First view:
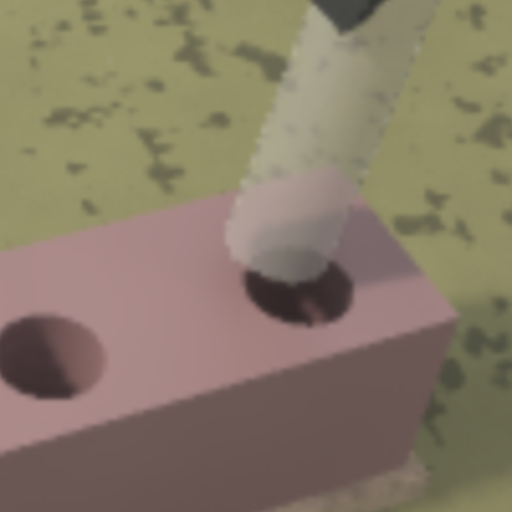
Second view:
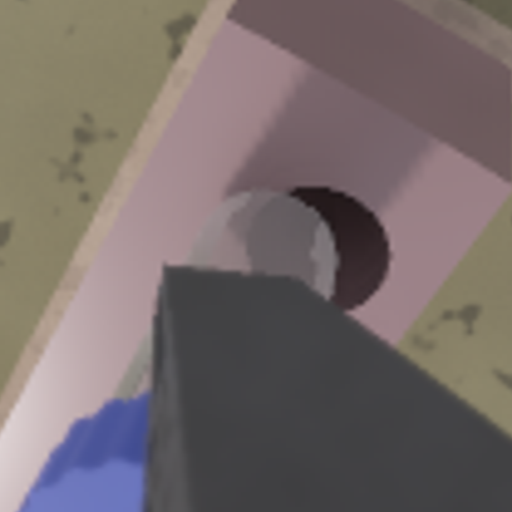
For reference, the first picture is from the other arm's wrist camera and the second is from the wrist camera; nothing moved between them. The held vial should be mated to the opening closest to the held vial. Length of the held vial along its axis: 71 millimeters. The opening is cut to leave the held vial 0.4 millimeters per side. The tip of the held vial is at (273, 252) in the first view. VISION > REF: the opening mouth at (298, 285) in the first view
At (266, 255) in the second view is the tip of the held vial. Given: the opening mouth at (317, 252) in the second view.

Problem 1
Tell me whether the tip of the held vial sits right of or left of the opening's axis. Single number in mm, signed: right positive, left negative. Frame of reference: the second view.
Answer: -5.7
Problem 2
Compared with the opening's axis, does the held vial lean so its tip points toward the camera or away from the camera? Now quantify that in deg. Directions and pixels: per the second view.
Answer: away, 11°
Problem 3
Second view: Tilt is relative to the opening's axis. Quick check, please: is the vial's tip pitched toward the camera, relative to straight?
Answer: No
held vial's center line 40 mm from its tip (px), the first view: (359, 40)
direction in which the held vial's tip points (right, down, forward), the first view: [-0.18, 0.76, 0.63]
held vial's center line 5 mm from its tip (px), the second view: (261, 269)
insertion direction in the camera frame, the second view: [0.32, -0.63, 0.71]
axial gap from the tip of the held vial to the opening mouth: 3.1 mm
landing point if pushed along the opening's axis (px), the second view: (270, 242)
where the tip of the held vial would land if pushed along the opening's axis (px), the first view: (270, 266)
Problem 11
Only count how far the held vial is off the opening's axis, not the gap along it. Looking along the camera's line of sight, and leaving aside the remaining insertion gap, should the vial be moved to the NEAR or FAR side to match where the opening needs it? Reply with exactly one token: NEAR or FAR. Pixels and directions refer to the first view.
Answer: NEAR
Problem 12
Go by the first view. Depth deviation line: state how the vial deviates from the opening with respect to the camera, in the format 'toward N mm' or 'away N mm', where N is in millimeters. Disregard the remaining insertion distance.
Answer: away 2.7 mm
